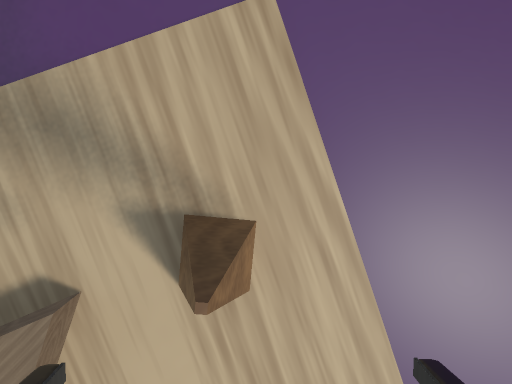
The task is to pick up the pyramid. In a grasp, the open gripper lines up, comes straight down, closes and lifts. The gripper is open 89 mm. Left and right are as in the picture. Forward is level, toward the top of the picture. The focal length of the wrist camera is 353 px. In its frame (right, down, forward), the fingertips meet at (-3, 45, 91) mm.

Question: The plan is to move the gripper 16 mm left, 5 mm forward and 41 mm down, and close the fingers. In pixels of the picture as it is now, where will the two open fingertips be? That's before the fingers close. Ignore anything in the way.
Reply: (76, 293) and (319, 291)

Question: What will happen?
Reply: It's held firmly, and lifts cleanly.

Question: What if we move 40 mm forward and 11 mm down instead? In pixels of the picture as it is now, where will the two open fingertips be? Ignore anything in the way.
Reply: (79, 209) and (399, 209)

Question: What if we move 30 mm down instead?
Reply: (111, 318) and (371, 316)
